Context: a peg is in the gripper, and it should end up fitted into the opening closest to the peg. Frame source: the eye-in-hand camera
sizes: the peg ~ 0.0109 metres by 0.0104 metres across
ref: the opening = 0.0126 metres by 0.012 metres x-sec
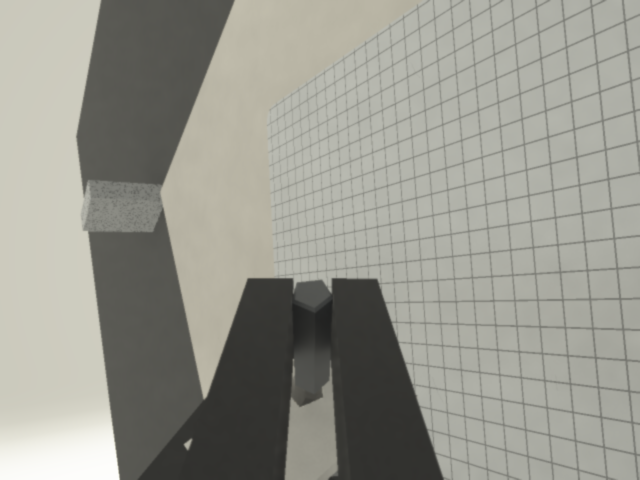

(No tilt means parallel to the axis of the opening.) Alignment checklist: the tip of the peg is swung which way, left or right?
left
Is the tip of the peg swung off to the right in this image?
No.
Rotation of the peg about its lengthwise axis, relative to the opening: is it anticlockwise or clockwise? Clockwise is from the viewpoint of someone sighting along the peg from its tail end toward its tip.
Anticlockwise
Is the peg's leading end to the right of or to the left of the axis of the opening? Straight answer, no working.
Right
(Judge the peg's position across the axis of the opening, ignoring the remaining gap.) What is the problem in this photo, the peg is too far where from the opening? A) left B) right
B
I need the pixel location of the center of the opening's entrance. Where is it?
(305, 387)
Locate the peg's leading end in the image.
(311, 379)
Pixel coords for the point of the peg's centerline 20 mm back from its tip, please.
(311, 344)
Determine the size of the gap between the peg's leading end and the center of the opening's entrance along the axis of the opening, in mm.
4.7 mm
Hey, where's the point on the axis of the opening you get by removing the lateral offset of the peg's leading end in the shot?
(303, 380)
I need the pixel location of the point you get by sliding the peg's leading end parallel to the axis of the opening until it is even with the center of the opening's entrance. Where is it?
(313, 385)
